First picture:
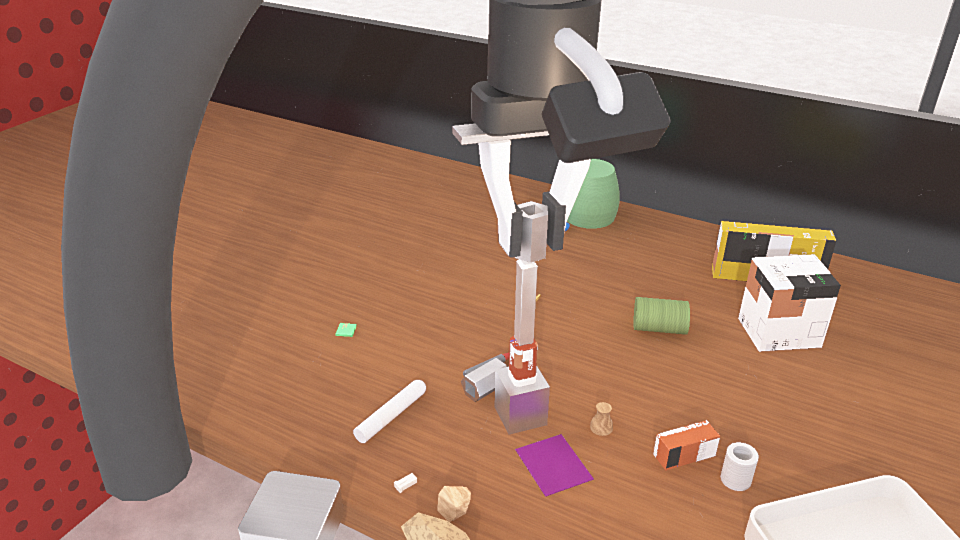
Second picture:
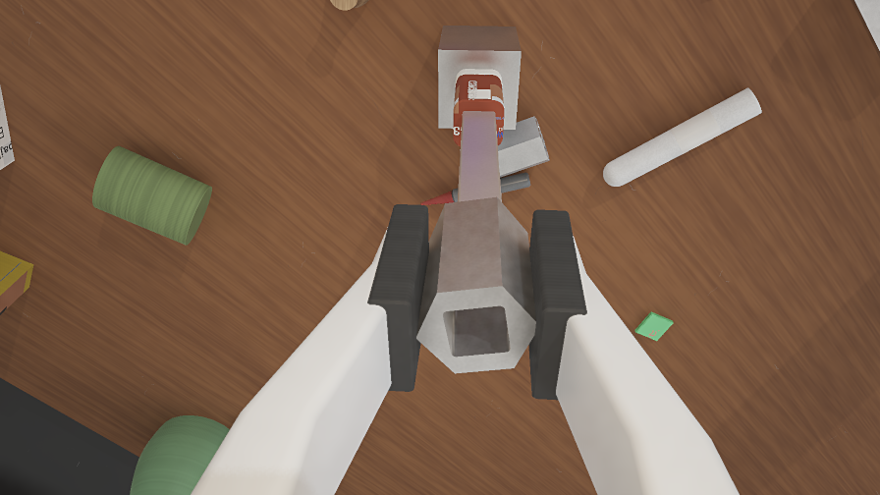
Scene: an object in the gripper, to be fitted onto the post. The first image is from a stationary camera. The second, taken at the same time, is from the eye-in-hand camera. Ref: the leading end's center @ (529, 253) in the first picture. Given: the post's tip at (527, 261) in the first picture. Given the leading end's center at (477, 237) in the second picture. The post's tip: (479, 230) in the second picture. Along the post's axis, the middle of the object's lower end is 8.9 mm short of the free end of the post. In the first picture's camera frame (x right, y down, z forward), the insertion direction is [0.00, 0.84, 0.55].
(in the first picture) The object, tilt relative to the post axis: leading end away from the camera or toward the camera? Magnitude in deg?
0°

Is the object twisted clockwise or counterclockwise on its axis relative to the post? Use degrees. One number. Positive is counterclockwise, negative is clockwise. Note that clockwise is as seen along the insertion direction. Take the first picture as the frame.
+10

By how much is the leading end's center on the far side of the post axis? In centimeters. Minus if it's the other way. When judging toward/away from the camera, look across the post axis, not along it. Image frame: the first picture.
-0.3

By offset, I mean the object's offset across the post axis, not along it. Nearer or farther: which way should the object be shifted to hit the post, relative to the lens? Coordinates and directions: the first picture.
Farther

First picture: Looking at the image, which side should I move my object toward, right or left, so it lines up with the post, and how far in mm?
Left, 2 mm

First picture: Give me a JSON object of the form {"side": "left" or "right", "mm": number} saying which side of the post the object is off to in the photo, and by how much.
{"side": "right", "mm": 2}
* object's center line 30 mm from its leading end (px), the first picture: (531, 219)
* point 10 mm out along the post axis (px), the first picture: (527, 250)
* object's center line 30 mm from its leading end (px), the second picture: (477, 309)
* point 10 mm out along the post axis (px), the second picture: (479, 250)
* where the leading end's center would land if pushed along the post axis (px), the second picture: (477, 220)
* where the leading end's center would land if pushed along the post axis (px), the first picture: (529, 263)
